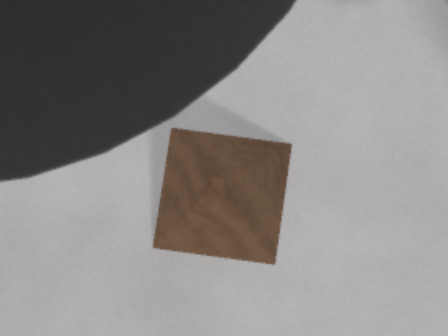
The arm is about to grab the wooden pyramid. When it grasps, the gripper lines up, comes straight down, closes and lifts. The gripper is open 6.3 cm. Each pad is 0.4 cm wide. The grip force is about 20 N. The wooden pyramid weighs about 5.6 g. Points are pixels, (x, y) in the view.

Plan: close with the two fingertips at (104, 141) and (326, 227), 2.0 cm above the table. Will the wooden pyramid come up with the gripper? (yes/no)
no
